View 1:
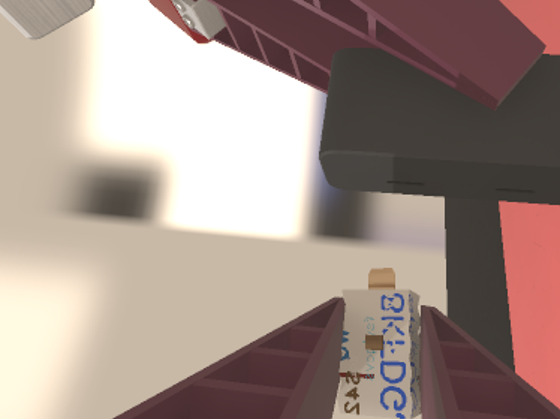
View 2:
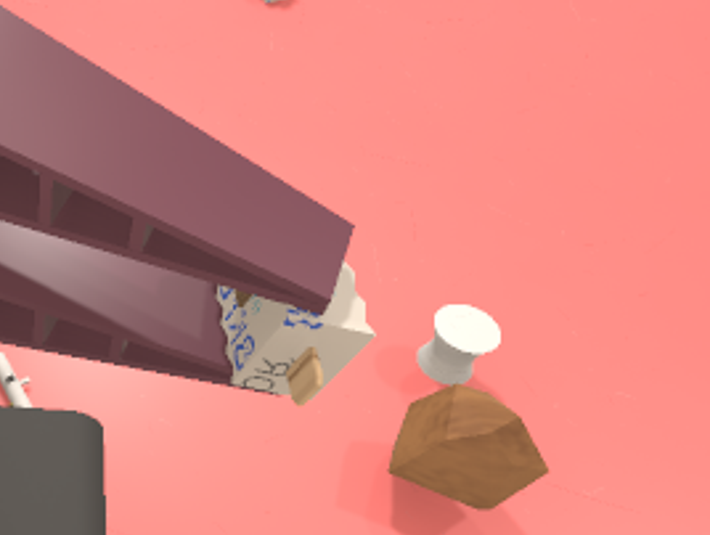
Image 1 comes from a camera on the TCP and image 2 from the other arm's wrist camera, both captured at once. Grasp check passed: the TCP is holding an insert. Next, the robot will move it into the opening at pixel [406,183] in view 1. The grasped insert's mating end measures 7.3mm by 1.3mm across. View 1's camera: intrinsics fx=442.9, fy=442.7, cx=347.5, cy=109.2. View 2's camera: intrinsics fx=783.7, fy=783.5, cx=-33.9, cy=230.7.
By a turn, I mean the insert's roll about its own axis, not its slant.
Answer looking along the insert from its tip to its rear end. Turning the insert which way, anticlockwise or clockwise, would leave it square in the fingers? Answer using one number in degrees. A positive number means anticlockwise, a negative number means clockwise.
14
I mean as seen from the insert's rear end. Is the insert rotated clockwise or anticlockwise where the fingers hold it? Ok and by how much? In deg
Anticlockwise, 14 degrees
